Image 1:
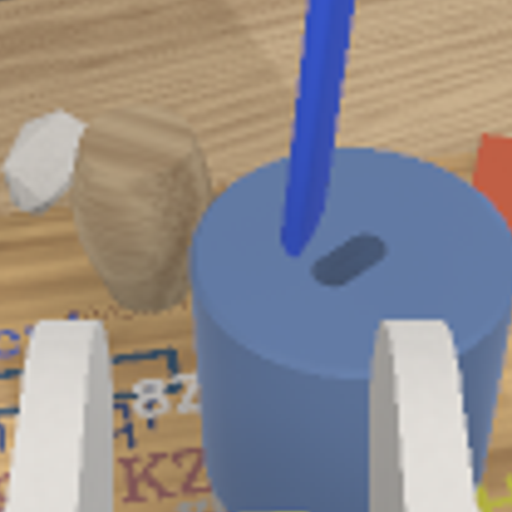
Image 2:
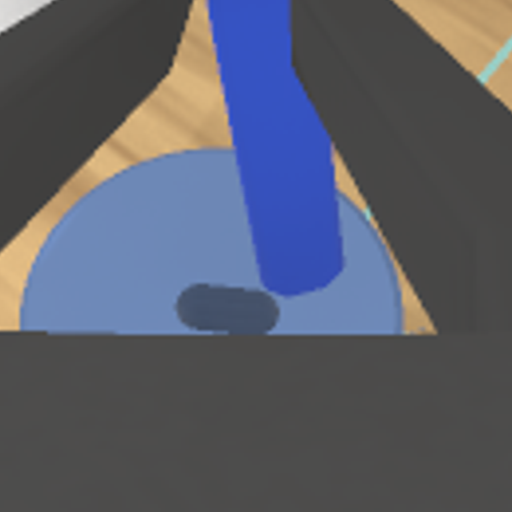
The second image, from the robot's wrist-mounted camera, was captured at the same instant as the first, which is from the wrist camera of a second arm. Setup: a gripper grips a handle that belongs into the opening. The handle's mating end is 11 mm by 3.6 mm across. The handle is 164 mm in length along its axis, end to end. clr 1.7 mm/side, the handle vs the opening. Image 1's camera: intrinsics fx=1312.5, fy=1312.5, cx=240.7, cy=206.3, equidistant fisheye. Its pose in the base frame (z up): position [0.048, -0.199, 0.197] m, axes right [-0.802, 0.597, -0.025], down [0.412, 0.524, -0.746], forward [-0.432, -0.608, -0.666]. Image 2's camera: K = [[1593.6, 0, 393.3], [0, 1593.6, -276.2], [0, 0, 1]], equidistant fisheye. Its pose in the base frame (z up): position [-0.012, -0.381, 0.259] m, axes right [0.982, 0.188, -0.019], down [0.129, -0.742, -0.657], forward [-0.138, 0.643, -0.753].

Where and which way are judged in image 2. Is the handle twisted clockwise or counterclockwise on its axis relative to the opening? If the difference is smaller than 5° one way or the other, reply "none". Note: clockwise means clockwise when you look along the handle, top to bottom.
Counterclockwise
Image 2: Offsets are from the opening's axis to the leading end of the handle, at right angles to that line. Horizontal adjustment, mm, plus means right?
-10.8 mm
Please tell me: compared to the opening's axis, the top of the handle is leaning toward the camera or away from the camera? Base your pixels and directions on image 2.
Away
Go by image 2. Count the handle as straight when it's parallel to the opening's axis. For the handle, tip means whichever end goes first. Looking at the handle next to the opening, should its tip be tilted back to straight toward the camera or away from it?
Its tip should be tilted back away from the camera.
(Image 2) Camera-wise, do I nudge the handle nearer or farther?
farther
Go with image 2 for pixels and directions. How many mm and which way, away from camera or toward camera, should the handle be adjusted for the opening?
3.7 mm away from the camera.
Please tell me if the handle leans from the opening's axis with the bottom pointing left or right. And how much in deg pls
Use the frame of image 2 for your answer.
Left, 1°
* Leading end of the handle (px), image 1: (300, 242)
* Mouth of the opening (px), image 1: (349, 260)
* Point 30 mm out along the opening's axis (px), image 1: (355, 110)
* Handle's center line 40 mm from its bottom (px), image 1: (328, 29)
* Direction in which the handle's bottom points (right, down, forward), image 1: [-0.06, 0.70, 0.71]
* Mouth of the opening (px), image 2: (227, 309)
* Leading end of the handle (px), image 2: (304, 285)
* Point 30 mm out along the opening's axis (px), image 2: (200, 225)
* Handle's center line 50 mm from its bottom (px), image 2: (271, 68)
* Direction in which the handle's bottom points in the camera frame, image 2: [0.02, 0.73, 0.68]
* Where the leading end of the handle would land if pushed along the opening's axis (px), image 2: (310, 315)
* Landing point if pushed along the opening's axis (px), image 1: (299, 296)
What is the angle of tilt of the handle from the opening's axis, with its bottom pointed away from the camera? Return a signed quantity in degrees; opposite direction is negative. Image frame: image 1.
4
